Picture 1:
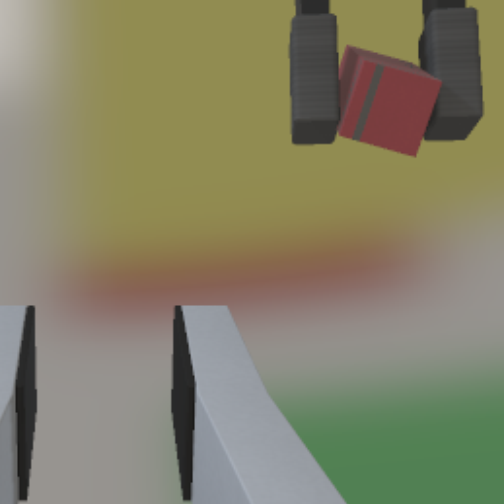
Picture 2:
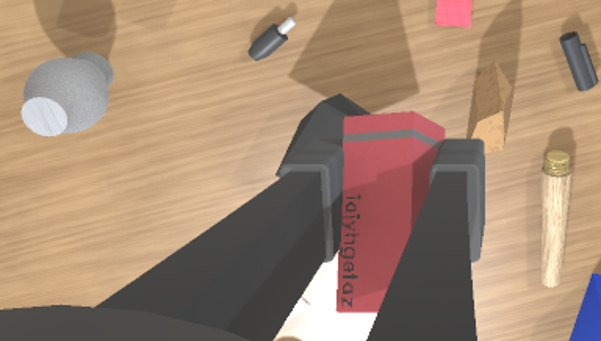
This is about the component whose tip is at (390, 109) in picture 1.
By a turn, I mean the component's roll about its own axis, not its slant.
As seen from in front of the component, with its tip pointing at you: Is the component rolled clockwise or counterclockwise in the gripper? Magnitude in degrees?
Clockwise, 17.9 degrees

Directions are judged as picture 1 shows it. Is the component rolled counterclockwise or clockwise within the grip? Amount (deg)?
Clockwise, 17.9 degrees

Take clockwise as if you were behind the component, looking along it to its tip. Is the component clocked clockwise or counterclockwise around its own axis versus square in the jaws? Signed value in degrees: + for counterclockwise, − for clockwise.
17.9

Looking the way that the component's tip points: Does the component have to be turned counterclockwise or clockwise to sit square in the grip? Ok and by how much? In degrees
Clockwise, 17.9 degrees
